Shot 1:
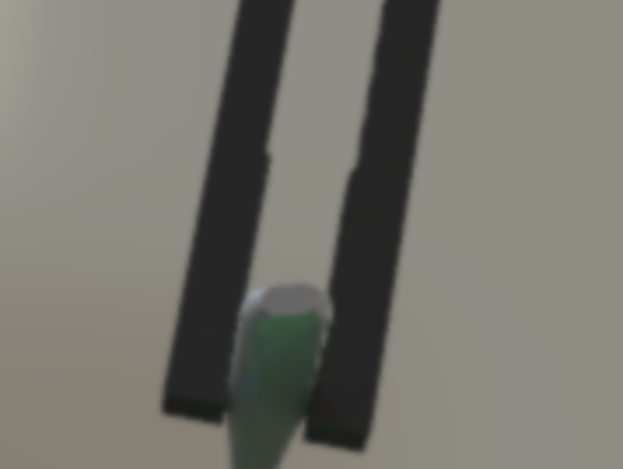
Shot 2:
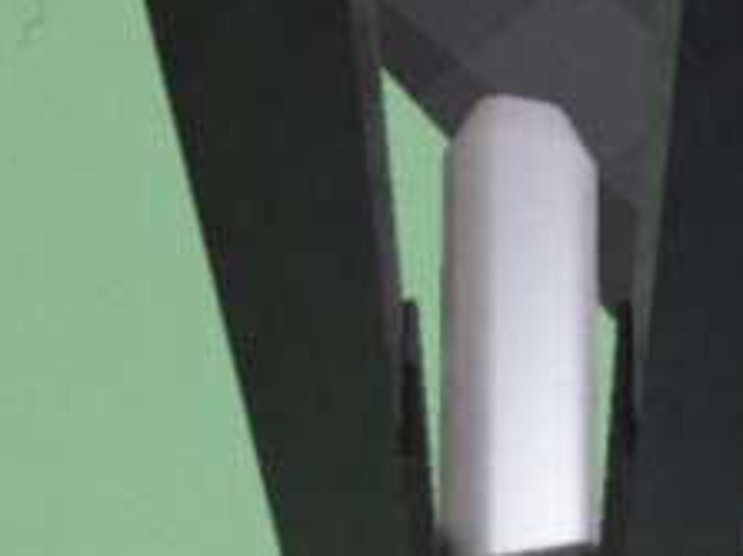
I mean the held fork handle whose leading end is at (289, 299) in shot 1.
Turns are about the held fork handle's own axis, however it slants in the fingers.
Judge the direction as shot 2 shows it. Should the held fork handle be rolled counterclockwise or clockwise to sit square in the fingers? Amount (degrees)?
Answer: counterclockwise, 17.7°
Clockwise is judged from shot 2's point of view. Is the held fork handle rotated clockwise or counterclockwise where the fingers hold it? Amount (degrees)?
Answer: clockwise, 17.7°
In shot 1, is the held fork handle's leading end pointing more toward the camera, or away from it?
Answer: toward
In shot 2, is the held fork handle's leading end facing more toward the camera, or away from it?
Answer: away
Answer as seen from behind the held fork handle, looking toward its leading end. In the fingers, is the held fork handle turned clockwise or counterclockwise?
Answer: clockwise
